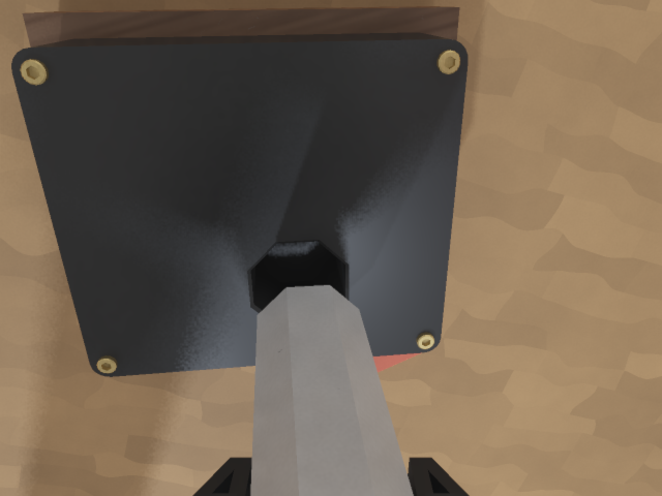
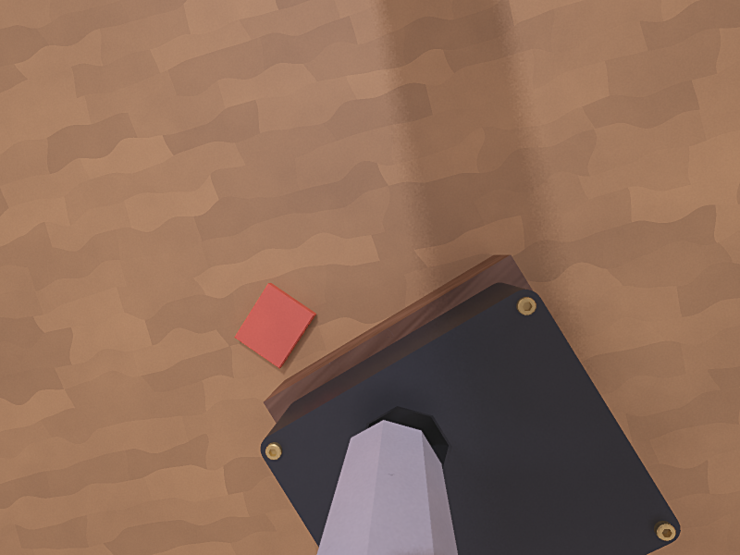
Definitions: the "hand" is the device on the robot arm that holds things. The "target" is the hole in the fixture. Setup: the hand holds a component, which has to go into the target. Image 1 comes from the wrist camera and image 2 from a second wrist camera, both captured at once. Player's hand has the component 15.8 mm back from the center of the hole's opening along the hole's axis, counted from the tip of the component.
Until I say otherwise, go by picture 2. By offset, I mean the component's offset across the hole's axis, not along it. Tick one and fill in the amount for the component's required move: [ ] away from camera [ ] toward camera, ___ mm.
Away from camera, 4 mm

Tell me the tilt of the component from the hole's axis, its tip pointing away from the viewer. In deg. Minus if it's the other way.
0.0

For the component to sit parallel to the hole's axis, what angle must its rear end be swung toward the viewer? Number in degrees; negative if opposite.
0.0

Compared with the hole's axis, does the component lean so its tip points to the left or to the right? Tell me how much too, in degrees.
0.0 deg
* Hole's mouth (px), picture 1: [299, 286]
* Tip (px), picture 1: [309, 329]
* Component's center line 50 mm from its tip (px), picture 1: [326, 475]
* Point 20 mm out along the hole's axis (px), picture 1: [303, 322]
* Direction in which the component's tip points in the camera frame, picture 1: [-0.11, -0.43, 0.90]
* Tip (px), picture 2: [391, 468]
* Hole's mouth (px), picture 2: [404, 451]
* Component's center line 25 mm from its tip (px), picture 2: [387, 533]
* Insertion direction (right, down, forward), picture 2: [0.09, -0.06, 0.99]
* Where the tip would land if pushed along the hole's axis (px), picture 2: [392, 441]
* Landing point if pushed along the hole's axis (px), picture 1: [305, 300]
